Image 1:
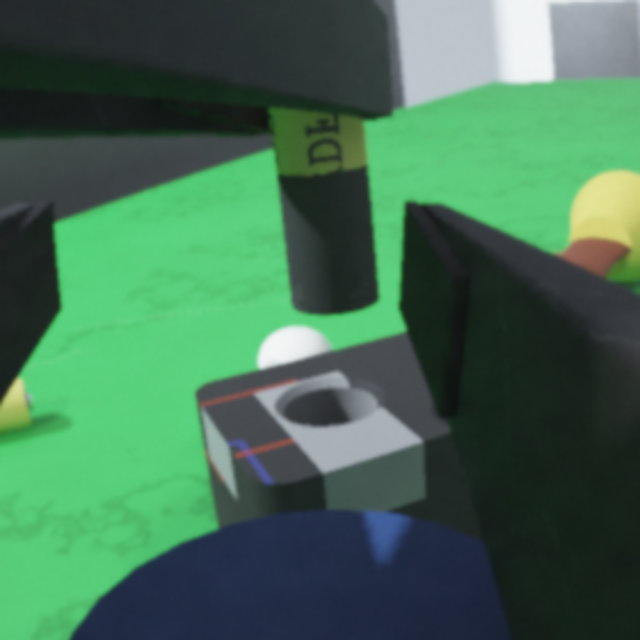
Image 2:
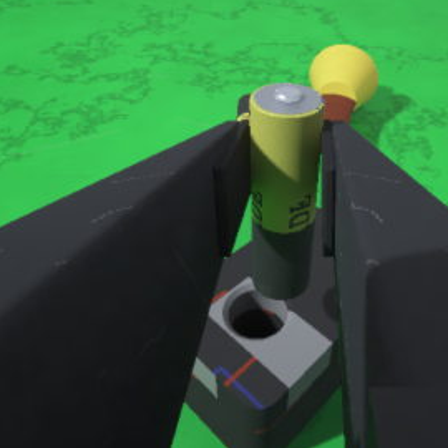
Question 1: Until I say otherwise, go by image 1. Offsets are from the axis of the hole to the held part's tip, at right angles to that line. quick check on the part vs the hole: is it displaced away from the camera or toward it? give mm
toward the camera, 8.0 mm
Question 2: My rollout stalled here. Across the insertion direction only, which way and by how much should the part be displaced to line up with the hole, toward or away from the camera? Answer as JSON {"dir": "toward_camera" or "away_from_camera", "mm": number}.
{"dir": "away_from_camera", "mm": 8.0}
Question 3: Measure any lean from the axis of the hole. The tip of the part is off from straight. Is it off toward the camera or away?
toward
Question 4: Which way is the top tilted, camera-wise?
Away from the camera.
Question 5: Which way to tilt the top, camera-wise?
Toward the camera.
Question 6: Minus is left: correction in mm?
-2.6 mm
